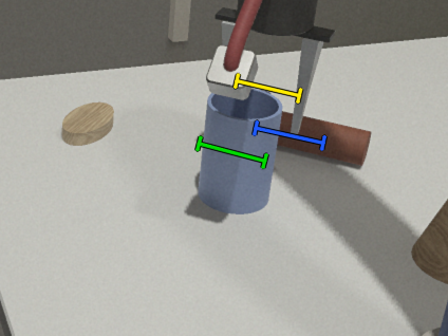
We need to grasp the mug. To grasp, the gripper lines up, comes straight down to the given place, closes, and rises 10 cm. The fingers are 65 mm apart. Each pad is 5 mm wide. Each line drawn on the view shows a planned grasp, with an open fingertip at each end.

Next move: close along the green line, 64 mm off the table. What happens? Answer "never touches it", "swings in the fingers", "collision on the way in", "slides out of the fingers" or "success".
slides out of the fingers
